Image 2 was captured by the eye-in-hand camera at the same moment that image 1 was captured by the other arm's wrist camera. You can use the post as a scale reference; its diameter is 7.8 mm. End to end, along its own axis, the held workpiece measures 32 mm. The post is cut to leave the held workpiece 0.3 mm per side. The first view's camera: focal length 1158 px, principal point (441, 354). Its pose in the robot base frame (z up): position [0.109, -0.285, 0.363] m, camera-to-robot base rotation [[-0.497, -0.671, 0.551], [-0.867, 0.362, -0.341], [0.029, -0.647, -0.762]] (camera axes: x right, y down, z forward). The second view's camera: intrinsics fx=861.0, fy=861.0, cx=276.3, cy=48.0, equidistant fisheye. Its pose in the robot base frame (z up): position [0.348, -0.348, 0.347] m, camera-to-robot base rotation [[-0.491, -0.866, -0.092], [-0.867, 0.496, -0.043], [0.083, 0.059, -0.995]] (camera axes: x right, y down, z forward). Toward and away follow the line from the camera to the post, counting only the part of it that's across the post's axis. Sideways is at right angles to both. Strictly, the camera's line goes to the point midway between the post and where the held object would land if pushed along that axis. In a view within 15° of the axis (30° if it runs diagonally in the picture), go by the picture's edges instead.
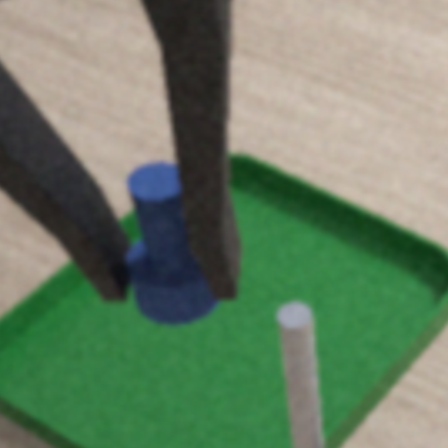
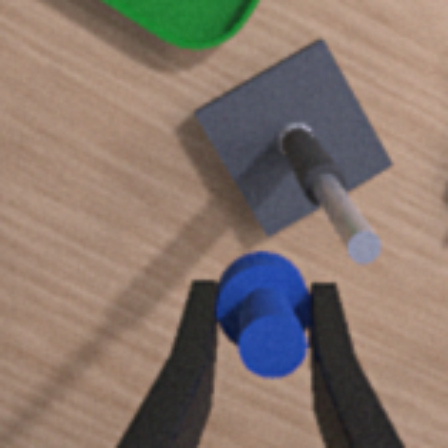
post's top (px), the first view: (294, 315)
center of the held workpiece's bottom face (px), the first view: (179, 295)
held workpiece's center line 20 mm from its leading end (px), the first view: (165, 227)
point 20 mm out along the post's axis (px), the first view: (288, 254)
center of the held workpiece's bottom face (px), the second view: (261, 294)
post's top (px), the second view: (364, 247)
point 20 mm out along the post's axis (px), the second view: (382, 275)
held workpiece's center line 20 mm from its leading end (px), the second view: (267, 324)
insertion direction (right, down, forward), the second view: [-0.08, -0.06, 0.99]
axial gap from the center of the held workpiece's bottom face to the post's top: 0.0123 m
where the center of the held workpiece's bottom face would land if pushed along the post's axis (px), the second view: (257, 275)
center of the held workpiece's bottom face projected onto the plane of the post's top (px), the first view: (186, 332)
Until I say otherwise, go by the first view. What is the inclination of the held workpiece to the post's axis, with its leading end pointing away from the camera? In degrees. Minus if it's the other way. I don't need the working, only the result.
-3
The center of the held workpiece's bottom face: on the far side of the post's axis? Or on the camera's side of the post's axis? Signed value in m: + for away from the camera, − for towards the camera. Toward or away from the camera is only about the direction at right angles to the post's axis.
-0.0006
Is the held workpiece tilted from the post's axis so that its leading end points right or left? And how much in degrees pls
1° left
